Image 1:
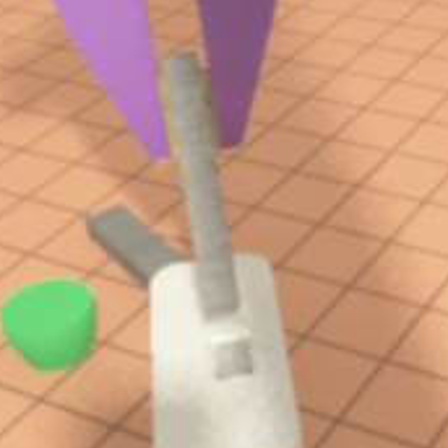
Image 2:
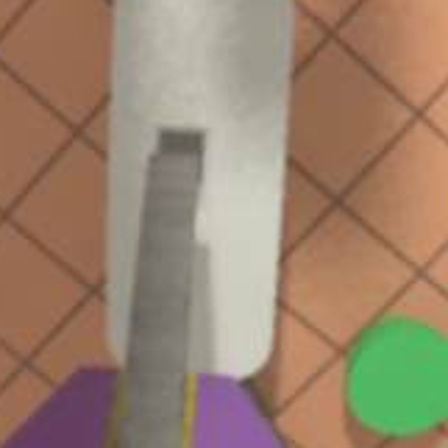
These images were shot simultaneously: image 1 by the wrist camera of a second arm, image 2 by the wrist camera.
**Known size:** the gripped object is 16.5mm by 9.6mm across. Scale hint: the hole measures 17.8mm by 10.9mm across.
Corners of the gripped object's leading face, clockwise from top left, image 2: [152, 152], [194, 155], [193, 205], [153, 203]
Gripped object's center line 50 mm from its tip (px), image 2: [155, 396]
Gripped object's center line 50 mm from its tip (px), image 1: [194, 138]
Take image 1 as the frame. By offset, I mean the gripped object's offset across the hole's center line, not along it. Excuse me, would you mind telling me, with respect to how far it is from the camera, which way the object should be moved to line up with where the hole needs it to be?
Farther from the camera
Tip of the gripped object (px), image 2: [173, 179]
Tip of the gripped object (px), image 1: [223, 310]
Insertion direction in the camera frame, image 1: [0.04, 0.83, 0.56]
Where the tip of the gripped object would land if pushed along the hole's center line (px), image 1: [233, 362]
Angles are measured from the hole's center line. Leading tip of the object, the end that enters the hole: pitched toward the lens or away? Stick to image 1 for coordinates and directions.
Toward the lens
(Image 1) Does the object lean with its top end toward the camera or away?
away
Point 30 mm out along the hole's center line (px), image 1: [217, 274]
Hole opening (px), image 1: [232, 354]
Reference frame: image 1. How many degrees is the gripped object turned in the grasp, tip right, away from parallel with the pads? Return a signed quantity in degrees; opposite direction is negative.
1
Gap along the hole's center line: 19.9 mm
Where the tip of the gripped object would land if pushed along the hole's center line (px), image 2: [179, 155]
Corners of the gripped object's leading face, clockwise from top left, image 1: [209, 310], [238, 305], [238, 310], [207, 315]
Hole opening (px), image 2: [178, 171]
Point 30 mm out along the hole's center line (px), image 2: [169, 212]
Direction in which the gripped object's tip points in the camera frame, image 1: [0.16, 0.99, 0.05]
